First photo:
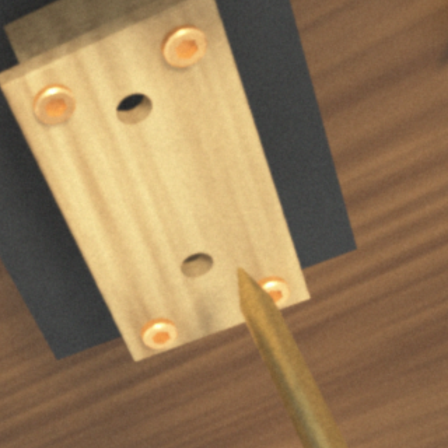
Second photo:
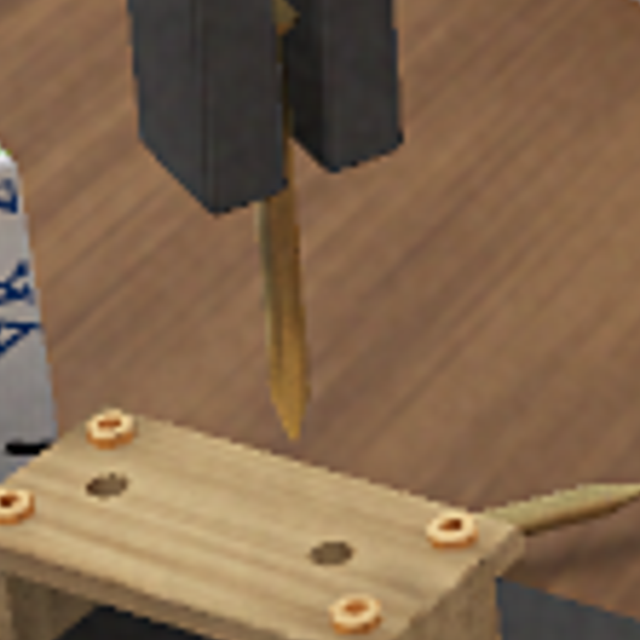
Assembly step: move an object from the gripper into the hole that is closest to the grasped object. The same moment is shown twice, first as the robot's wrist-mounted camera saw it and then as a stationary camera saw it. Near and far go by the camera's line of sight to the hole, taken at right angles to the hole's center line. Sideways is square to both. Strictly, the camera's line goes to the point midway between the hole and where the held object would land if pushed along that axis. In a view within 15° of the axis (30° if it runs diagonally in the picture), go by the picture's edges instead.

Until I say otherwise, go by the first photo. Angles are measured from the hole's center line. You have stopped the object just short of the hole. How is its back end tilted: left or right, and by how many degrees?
Left, 5°

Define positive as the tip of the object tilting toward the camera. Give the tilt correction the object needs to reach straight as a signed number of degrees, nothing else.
-6

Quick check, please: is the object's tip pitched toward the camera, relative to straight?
Yes

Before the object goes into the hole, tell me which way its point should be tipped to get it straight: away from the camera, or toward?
Away

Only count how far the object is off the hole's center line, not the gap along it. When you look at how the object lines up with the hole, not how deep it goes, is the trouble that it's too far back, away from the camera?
No

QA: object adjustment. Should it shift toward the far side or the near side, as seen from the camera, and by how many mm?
Far side, 6.4 mm

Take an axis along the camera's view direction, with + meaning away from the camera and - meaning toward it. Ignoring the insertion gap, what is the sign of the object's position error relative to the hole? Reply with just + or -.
-

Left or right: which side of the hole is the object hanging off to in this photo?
right
